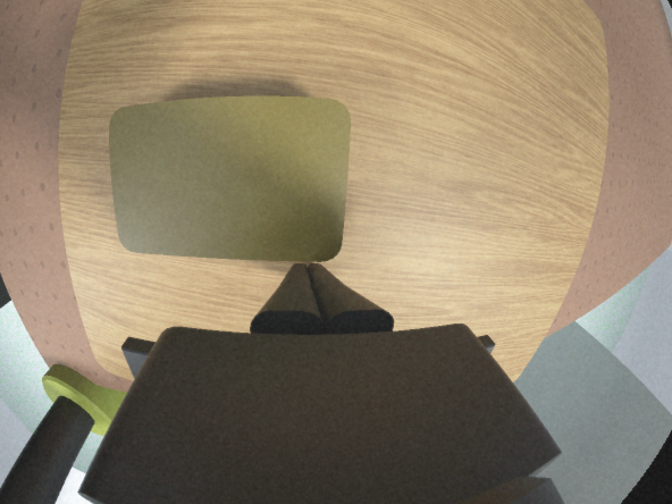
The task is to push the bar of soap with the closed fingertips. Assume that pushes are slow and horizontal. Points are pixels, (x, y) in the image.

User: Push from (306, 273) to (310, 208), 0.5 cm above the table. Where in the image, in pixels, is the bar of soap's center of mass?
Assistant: (225, 176)

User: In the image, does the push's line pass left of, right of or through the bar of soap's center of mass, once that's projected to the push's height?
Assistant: Right of it

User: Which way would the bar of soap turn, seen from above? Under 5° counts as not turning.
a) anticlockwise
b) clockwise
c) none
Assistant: a
